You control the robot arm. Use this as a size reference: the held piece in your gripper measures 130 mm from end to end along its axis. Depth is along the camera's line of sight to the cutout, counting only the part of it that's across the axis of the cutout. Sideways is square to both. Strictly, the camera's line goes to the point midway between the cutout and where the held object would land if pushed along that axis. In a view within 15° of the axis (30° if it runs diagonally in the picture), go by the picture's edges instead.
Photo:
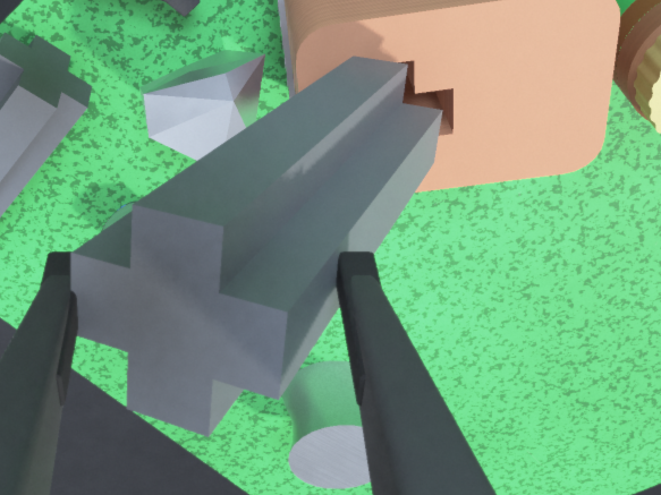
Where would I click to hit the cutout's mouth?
(388, 120)

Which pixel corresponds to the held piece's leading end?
(371, 124)

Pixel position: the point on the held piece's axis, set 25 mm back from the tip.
(348, 148)

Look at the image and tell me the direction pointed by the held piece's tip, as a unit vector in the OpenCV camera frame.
[0.42, -0.29, 0.86]

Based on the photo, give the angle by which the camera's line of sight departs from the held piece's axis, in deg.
21

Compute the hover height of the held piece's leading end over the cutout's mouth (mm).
10

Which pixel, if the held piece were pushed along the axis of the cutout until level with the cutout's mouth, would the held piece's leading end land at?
(366, 105)

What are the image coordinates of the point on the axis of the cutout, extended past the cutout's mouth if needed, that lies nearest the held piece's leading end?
(394, 139)

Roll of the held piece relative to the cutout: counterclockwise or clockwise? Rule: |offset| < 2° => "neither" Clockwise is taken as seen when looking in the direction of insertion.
Clockwise

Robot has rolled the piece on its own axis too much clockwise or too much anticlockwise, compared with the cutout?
clockwise

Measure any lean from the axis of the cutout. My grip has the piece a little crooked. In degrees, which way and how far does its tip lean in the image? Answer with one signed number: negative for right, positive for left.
-17°

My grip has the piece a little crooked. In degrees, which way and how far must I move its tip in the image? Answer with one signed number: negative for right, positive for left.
17°

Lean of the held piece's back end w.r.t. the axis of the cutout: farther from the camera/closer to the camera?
Closer

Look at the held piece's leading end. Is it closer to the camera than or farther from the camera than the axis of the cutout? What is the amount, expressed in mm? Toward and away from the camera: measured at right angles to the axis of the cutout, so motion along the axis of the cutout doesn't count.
7 mm closer
